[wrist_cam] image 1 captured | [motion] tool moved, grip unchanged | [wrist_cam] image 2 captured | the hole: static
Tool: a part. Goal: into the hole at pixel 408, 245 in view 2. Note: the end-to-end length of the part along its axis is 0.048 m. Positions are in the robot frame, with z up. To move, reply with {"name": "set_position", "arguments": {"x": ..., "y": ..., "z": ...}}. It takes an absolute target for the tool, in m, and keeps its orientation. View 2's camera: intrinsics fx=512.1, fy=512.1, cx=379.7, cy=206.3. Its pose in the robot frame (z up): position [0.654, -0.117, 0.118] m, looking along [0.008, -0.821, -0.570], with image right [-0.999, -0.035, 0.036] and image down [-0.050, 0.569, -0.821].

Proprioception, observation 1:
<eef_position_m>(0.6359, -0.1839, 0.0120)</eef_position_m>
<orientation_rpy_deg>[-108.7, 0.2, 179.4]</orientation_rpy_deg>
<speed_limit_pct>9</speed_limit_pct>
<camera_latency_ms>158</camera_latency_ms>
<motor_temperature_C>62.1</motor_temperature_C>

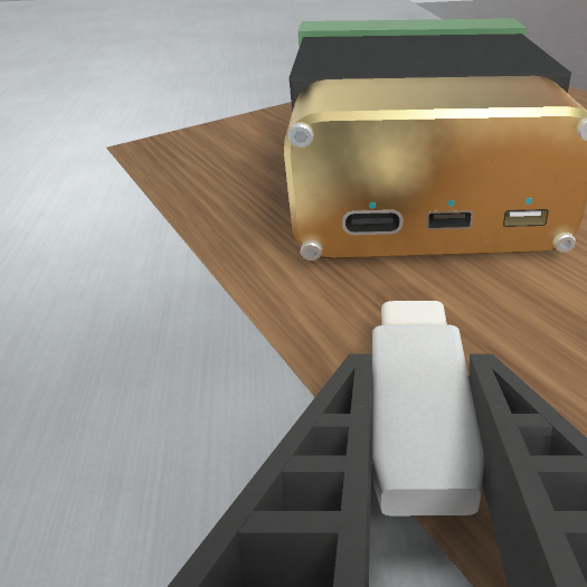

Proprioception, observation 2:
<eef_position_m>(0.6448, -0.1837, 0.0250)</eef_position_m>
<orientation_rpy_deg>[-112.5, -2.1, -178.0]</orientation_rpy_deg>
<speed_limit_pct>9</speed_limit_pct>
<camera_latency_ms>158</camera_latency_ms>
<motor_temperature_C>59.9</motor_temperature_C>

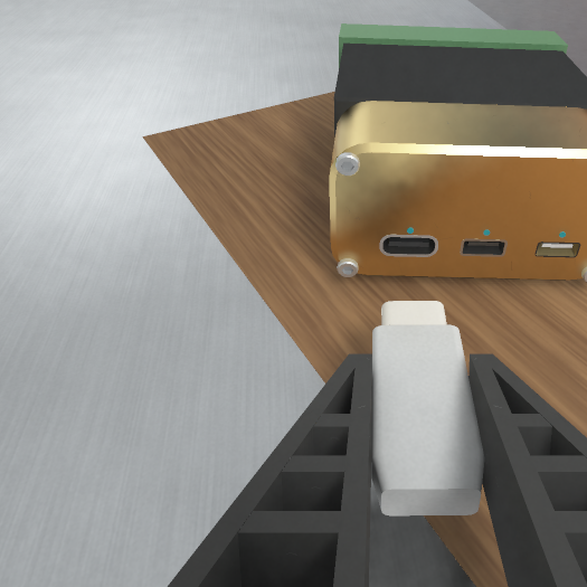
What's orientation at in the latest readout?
[-112.5, -2.1, -178.0]
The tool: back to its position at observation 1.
{"name": "set_position", "arguments": {"x": 0.6359, "y": -0.1839, "z": 0.0120}}
